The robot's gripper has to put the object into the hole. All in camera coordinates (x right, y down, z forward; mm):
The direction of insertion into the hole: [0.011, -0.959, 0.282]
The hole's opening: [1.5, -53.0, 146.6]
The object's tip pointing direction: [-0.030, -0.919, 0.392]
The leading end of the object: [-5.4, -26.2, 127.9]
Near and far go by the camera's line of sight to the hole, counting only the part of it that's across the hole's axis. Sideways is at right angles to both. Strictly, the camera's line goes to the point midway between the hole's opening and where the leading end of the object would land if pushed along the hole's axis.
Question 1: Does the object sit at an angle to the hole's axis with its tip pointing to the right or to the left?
Left
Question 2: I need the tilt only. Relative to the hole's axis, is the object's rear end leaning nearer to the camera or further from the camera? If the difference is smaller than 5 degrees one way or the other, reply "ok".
Nearer
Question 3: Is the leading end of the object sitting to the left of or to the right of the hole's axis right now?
Left
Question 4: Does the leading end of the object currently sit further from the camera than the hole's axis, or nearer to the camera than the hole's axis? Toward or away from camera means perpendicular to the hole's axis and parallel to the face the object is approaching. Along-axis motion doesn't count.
Nearer
